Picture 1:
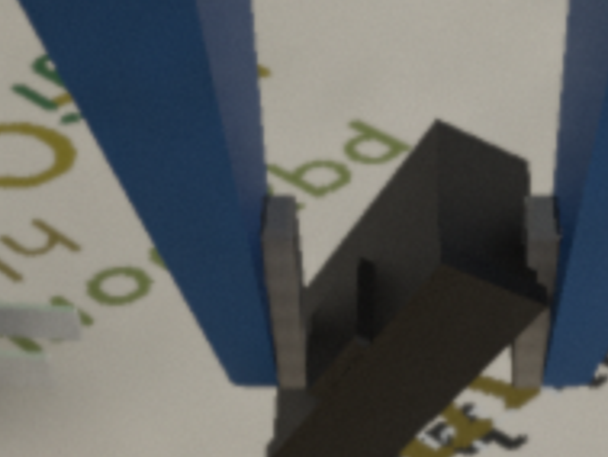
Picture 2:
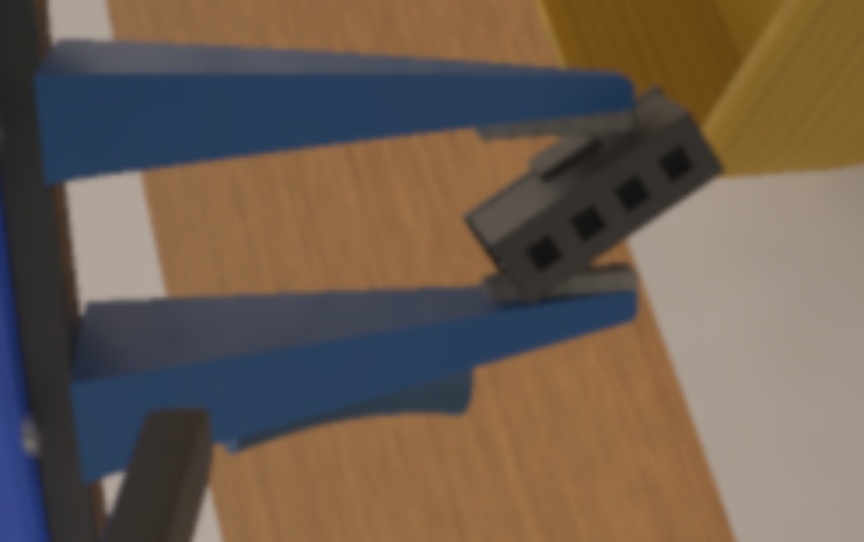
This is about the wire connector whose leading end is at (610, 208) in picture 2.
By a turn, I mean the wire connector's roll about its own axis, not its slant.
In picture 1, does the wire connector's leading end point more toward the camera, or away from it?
Away
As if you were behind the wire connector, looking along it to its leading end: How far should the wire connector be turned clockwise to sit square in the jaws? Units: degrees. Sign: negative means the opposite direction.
-30
